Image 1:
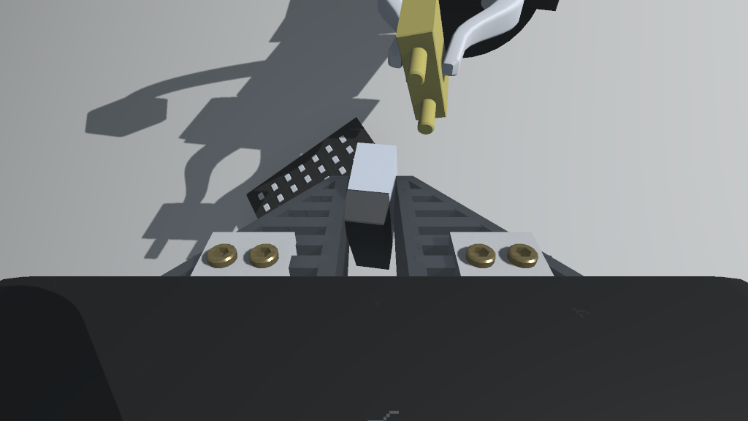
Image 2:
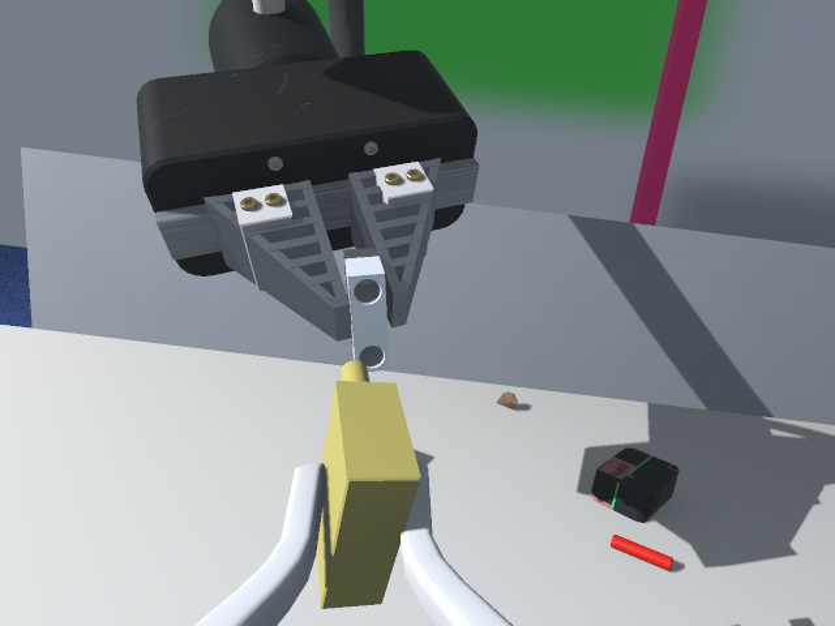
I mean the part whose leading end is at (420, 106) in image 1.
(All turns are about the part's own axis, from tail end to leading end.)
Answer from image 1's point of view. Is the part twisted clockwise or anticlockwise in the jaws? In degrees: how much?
Anticlockwise, 12°

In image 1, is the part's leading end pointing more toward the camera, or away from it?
Toward
